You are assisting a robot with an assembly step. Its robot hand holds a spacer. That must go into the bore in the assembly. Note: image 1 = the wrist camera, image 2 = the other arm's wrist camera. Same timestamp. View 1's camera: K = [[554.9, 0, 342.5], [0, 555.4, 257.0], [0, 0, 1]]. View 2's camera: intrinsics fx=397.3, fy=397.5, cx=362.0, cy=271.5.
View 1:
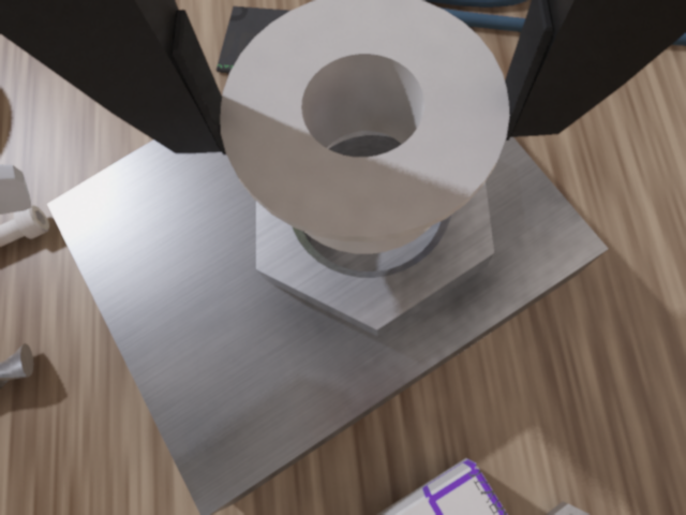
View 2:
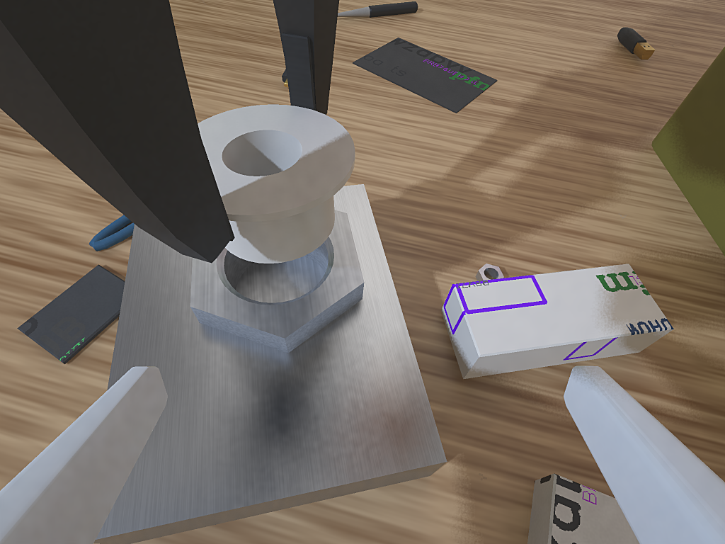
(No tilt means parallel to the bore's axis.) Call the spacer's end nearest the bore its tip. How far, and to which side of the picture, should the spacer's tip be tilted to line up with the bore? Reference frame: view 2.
1.5° to the left

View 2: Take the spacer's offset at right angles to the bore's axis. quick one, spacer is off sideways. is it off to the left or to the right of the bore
to the right

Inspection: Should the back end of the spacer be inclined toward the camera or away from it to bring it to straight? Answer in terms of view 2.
The back end should be inclined 4.0° toward the camera.

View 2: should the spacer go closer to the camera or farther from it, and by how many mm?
farther from the camera, 1.3 mm

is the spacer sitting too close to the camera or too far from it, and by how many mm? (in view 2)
too close to the camera, 1.3 mm

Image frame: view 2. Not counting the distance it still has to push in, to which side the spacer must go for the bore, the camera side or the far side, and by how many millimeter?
To the far side, 1.3 mm.
